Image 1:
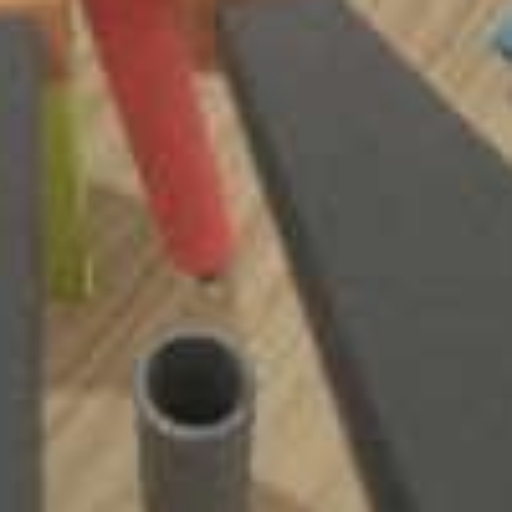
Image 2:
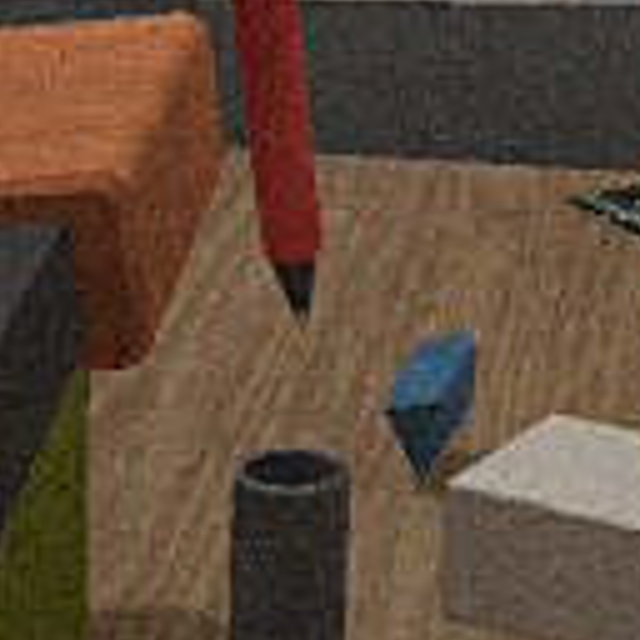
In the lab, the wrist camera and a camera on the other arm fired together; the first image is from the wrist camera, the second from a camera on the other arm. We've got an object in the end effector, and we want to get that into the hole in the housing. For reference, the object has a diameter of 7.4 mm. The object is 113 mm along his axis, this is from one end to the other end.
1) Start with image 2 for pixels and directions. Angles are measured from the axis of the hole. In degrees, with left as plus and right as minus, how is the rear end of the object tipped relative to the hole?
+8°
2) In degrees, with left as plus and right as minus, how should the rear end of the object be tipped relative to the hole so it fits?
-8°
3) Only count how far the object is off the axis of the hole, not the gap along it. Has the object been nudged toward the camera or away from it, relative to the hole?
Away from it
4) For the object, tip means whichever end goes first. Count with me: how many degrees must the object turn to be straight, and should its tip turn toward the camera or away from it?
4 degrees, toward the camera.
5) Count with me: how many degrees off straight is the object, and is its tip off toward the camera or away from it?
4 degrees, away from the camera.
